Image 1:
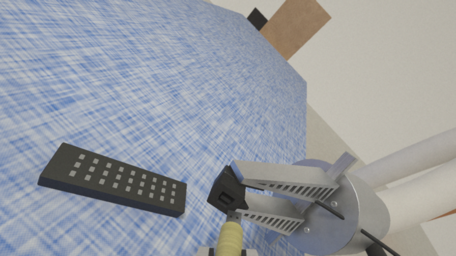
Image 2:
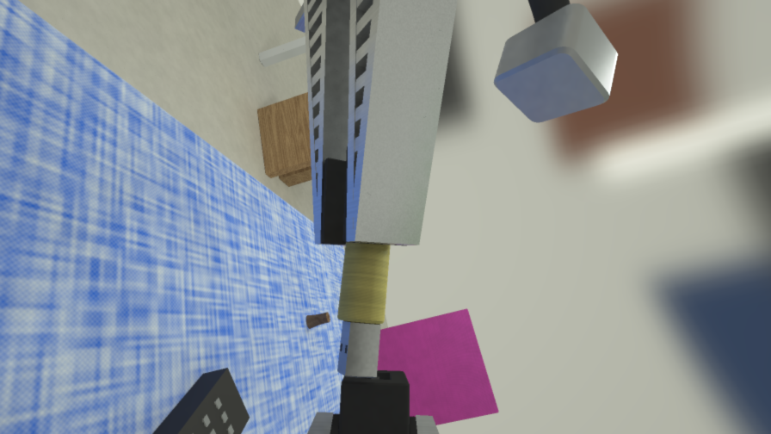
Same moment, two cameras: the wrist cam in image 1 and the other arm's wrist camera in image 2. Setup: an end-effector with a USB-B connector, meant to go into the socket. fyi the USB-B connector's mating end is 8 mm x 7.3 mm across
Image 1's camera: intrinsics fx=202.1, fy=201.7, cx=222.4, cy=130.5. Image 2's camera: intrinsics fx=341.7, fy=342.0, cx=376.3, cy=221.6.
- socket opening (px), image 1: (225, 200)
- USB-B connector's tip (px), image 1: (233, 216)
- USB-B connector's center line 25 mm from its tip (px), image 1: (229, 249)
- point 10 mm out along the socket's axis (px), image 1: (222, 211)
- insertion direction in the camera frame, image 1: [0.15, -0.26, 0.95]
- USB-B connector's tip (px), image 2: (355, 374)
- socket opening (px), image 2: (375, 375)
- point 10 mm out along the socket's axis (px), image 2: (376, 335)
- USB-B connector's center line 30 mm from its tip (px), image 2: (367, 249)
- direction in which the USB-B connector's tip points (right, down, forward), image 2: [-0.09, 0.96, -0.26]
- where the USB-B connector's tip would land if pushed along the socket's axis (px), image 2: (355, 383)
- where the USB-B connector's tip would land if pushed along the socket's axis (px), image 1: (234, 214)

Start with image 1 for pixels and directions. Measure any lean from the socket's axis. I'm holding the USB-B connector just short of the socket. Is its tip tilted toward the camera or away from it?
Away from the camera.

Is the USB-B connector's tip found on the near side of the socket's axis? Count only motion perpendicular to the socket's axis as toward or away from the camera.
no

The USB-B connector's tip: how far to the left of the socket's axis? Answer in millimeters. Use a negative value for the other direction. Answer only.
-6.6

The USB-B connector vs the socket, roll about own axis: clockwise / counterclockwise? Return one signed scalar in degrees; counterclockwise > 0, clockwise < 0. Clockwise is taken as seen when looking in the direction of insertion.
+25

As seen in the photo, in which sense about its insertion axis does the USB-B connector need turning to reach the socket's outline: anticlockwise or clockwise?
clockwise

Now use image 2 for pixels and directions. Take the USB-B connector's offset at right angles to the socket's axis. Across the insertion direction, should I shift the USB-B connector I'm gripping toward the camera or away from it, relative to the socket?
I should shift it away from the camera.

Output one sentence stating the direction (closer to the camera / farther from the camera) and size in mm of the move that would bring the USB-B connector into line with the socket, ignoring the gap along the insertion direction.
Move it 9.3 mm farther from the camera.
